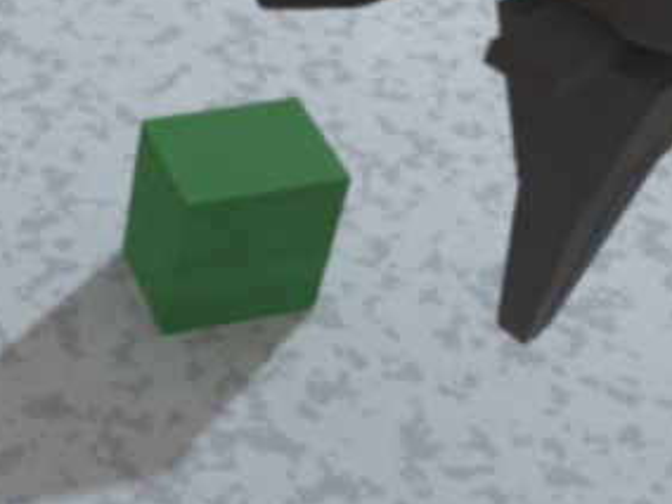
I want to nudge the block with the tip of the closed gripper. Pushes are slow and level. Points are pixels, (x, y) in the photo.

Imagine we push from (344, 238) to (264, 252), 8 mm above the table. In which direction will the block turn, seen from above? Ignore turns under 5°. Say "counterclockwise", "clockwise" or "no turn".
no turn
